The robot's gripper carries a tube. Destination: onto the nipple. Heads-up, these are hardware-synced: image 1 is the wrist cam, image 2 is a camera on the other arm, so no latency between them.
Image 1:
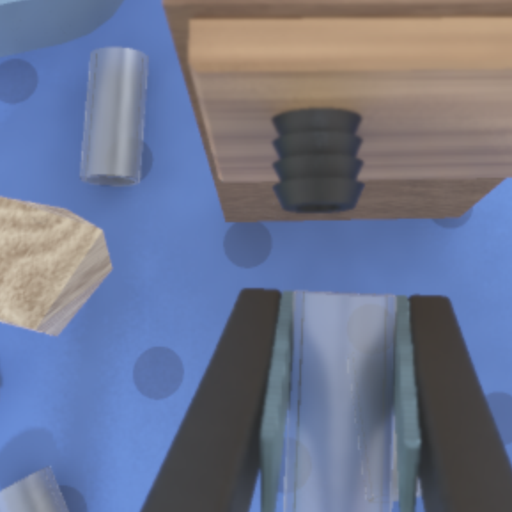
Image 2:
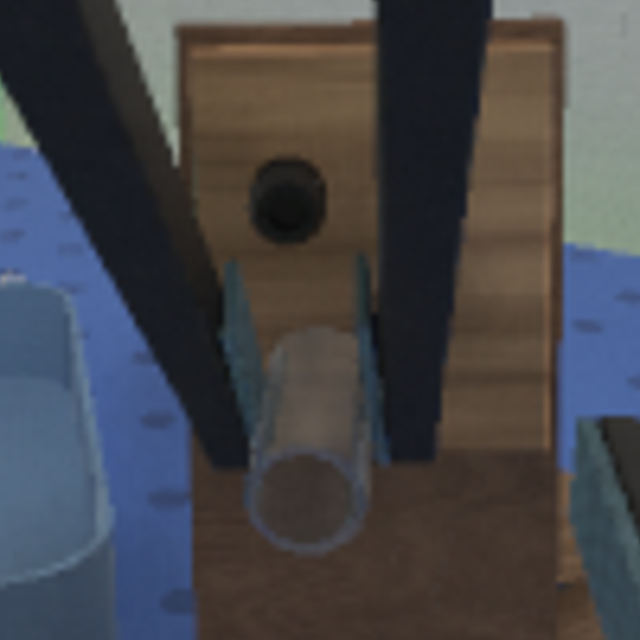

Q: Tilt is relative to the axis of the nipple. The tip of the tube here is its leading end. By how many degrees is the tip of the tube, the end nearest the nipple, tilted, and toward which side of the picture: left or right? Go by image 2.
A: 3° to the right
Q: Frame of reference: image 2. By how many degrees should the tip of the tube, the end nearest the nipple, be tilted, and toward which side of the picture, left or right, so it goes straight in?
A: 3° to the left
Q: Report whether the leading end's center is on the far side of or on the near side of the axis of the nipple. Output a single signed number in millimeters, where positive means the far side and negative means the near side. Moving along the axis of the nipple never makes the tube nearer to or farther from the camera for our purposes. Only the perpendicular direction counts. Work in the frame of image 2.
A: 22.0
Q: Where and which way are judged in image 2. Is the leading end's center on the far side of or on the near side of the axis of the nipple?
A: far side
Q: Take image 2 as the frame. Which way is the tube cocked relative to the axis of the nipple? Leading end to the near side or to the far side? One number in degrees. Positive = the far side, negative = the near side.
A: -5
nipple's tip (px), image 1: (319, 207)
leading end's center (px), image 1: (344, 292)
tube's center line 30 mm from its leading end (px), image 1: (337, 505)
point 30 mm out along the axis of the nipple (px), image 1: (324, 450)
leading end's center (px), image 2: (320, 372)
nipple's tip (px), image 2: (286, 213)
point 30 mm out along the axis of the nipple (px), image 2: (282, 275)
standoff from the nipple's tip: 9.3 mm
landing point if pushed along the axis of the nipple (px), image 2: (320, 349)
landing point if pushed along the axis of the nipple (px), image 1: (343, 230)
